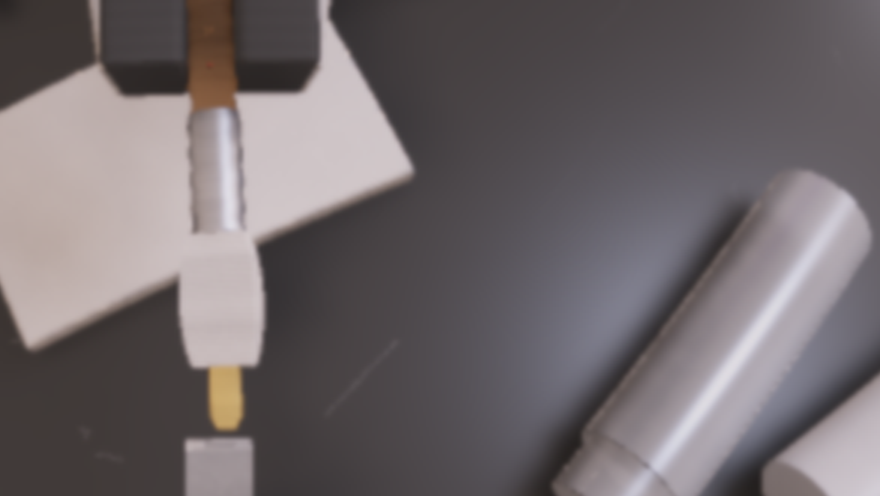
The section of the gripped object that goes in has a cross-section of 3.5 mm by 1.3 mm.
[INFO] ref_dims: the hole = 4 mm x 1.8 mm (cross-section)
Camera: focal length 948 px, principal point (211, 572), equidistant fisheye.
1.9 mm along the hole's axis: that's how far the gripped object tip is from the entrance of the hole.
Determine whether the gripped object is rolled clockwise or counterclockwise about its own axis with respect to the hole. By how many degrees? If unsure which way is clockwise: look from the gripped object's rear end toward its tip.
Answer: Unclear from this view: probably between 31.0° clockwise and 16.0° counterclockwise. A closer look or another angle would help.
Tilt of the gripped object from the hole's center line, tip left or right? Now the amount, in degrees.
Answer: 1.4° right
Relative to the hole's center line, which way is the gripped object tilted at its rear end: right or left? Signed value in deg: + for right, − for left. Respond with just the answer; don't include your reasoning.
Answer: -1.4
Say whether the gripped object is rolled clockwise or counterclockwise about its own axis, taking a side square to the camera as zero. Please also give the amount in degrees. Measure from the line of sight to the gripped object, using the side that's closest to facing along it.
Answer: Can't tell exactly from this view: somewhere between 31.0° clockwise and 16.0° counterclockwise. A closer look or another angle would help.
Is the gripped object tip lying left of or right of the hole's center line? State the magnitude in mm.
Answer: 1.0 mm right
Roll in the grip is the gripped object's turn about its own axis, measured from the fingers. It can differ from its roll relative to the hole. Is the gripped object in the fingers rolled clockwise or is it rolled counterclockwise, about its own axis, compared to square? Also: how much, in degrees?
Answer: Can't tell exactly from this view: somewhere between 39.0° clockwise and 8.0° counterclockwise. I'd look again from closer, or from another side.
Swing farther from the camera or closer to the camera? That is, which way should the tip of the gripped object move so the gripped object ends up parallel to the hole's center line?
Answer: Farther
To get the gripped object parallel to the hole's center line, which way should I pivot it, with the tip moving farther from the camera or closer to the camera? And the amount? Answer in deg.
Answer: 10.5° farther
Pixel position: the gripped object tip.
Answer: (227, 428)
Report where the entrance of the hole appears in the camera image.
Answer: (218, 444)
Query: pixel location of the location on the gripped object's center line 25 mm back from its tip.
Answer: (218, 220)
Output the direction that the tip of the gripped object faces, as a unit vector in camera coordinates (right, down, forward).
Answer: [0.04, 0.98, 0.17]
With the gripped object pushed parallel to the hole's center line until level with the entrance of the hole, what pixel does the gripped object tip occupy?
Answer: (227, 444)
